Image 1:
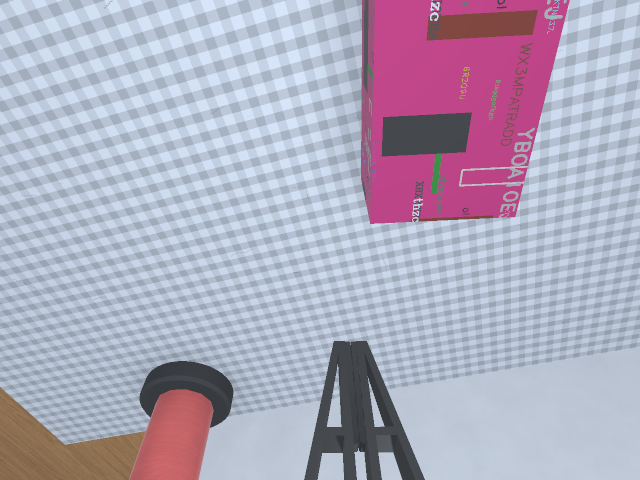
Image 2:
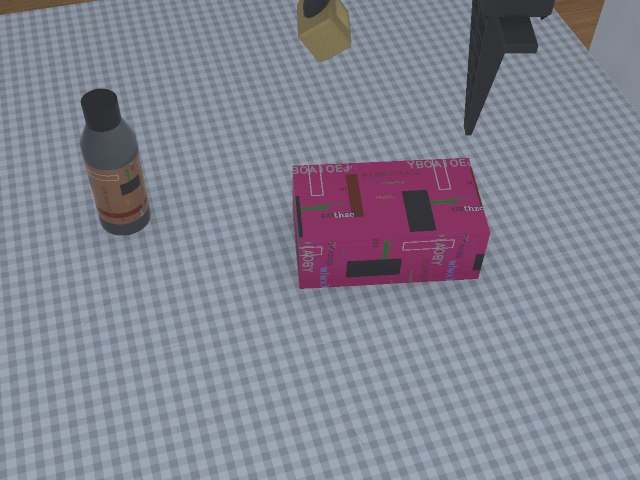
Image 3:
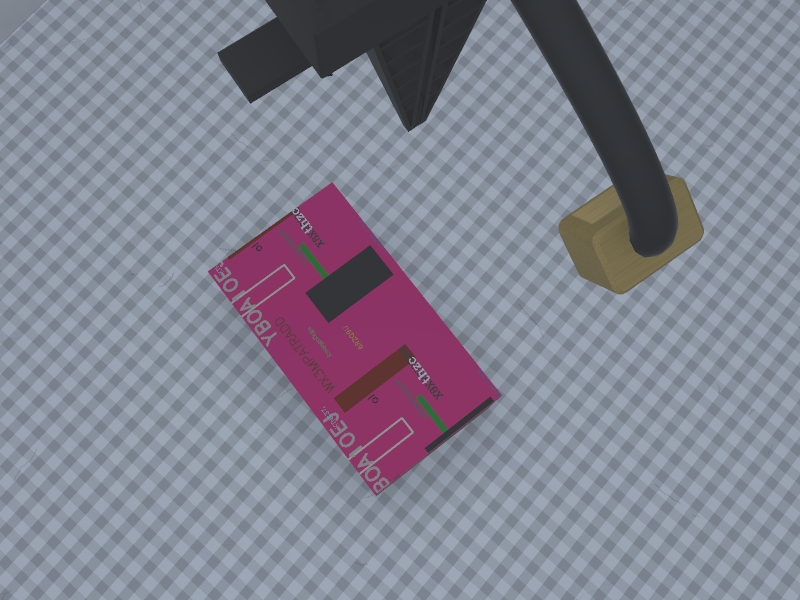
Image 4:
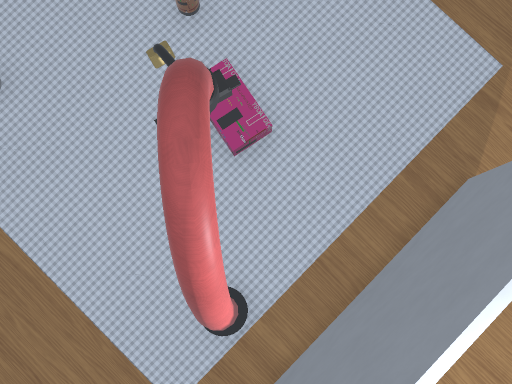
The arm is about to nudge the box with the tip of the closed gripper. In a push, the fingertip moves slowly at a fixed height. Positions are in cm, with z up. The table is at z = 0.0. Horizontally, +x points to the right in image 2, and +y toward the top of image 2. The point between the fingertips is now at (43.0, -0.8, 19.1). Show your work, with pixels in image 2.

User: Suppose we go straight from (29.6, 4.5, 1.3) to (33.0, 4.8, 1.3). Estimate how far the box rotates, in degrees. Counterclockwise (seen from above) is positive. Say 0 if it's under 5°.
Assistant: Center of mass: (385, 222)
Path: (273, 241) to (312, 239)
The line of the push goes through the center of mass.
That leaves almost no lever to turn it.
Answer: 0
